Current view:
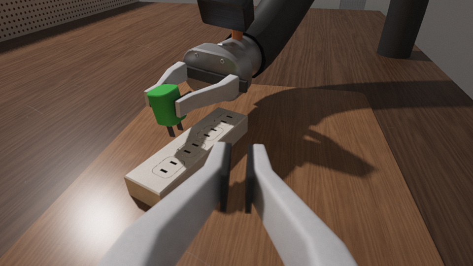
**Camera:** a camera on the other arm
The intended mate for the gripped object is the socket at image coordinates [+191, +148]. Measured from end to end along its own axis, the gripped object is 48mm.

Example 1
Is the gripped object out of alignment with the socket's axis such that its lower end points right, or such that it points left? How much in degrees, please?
right, 9 deg
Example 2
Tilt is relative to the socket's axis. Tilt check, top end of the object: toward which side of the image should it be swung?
Right
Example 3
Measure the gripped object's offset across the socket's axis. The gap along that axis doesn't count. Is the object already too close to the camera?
No
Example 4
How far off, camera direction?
13.1 mm too far from the camera.
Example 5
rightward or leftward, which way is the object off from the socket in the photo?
leftward
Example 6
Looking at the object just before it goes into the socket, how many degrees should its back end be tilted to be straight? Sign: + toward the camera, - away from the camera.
+4°
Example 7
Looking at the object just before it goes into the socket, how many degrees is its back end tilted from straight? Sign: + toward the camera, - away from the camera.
-4°
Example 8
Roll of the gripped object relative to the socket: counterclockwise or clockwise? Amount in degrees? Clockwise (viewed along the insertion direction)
Can't tell exactly from this view: probably between 23 deg clockwise and 5 deg counterclockwise. A closer look or another angle would help.
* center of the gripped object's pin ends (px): (176, 133)
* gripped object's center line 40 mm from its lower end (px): (164, 97)
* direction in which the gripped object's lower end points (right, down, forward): [0.16, 0.84, 0.52]
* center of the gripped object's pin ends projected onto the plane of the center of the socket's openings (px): (178, 142)
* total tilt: 10 deg
